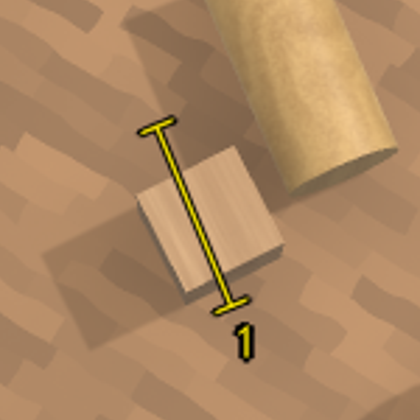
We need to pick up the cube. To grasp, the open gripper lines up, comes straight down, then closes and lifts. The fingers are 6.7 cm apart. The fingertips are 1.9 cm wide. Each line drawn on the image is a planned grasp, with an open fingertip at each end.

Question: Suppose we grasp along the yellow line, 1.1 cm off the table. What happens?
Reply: It's held firmly, and lifts cleanly.
